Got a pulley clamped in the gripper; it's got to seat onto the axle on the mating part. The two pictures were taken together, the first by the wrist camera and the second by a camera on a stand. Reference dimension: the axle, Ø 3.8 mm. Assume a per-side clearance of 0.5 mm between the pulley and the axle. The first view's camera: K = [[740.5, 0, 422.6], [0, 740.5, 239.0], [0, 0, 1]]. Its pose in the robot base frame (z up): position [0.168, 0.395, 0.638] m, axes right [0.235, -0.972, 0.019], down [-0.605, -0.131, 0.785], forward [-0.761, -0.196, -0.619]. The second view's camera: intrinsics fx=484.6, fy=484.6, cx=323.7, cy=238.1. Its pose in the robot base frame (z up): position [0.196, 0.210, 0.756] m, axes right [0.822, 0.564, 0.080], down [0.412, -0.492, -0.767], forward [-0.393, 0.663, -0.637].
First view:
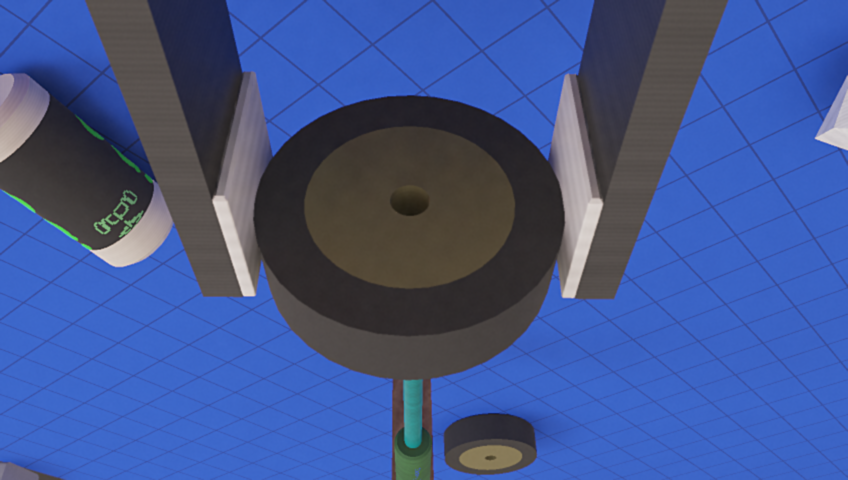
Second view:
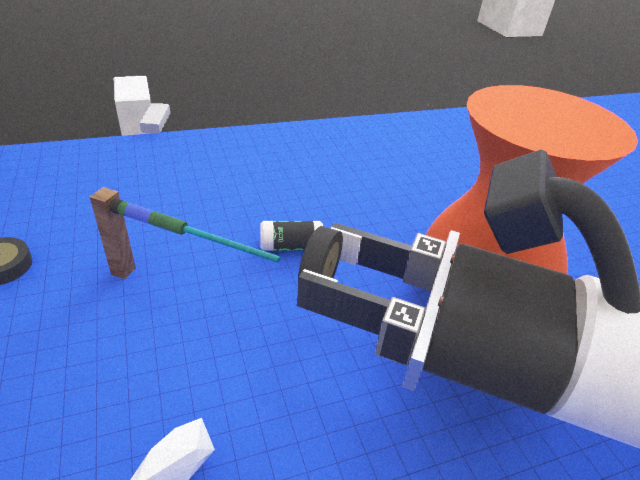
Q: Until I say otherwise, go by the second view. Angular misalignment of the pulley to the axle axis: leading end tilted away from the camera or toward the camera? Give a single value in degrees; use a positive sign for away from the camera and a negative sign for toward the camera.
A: 1

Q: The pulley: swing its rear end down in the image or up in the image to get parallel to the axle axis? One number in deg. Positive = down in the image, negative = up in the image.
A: 1

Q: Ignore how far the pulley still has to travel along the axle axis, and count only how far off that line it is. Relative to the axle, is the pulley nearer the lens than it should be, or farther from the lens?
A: Nearer

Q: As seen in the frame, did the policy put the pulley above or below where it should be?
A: Above
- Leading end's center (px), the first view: [409, 254]
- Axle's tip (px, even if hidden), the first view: [412, 284]
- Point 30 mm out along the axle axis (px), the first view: [412, 152]
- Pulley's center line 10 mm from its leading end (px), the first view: [409, 207]
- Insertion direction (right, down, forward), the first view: [-0.01, 0.62, 0.79]
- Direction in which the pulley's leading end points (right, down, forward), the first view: [-0.02, 0.60, 0.80]
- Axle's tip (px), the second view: [279, 259]
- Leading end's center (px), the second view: [311, 258]
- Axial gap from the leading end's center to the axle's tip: 1.89 cm
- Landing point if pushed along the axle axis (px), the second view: [280, 248]
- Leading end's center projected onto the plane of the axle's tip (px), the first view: [410, 328]
